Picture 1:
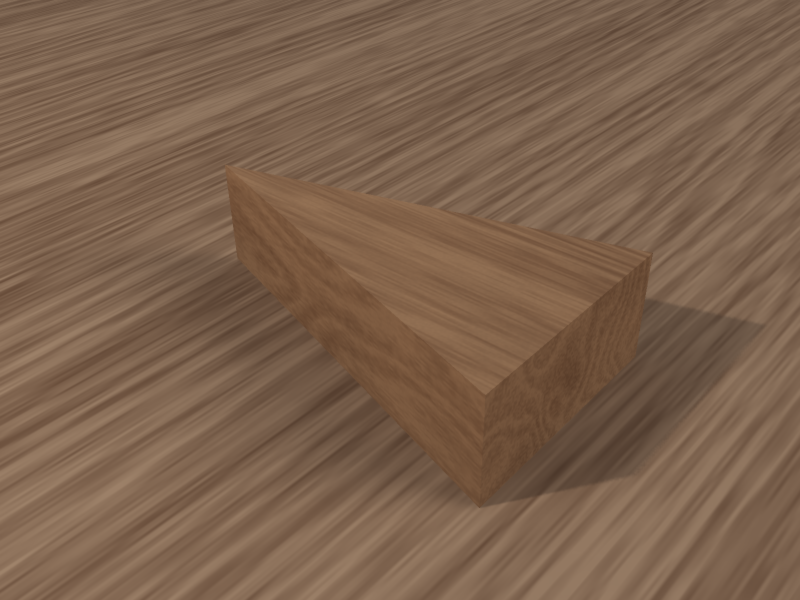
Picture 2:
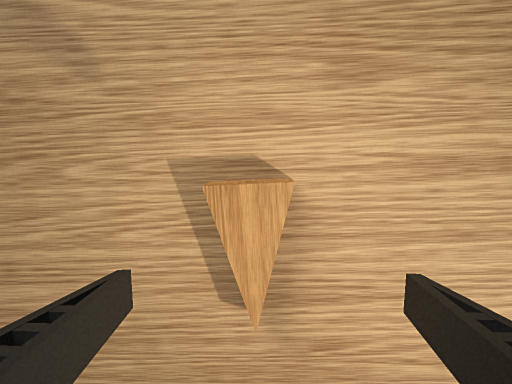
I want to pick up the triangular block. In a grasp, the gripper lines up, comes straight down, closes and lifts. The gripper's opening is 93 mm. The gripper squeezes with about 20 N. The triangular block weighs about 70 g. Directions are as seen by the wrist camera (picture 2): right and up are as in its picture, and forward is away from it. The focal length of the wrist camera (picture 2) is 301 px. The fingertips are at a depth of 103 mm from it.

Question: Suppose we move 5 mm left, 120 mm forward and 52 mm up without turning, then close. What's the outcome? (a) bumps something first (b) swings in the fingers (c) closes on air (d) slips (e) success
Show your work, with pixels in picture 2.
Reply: Open fingertips: [191, 166] and [316, 167]
Their height above the table: 19 mm
Way in: clear.
Between the pads: nothing. They close 3 mm to the side of it.
Answer: c
